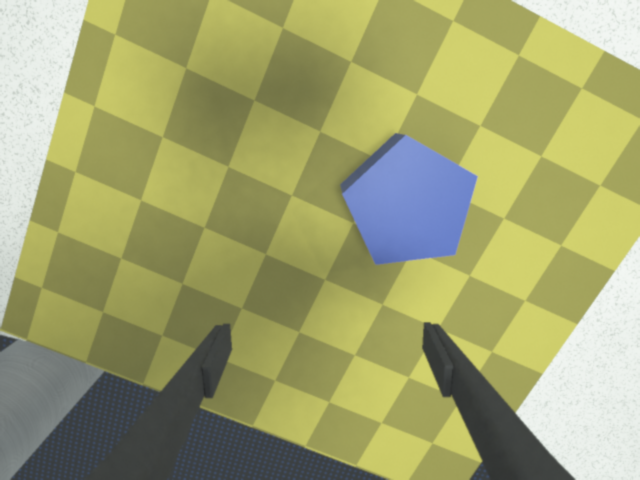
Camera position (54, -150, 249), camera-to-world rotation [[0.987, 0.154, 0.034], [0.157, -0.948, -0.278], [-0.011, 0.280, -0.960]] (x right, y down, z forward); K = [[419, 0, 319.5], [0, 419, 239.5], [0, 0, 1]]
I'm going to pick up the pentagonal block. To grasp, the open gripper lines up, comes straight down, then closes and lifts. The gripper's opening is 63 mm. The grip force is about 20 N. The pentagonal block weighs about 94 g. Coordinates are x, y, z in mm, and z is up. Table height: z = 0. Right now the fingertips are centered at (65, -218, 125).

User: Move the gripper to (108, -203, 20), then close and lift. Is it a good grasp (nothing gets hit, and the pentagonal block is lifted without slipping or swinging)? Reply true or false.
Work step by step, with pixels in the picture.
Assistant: Open fingertips: (349, 231) and (461, 230)
Their height above the table: 20 mm
Way in: clear.
The fingers overlap it by 13 mm from their tips.
Width at the pads: 54 mm
Once gripped, the pads press on it about 20° from head-on.
Weight: about 94 g
Center of mass: (405, 200), 17 mm horizontally from the middle of where it's gripped
The pads can hold that.
Answer: true
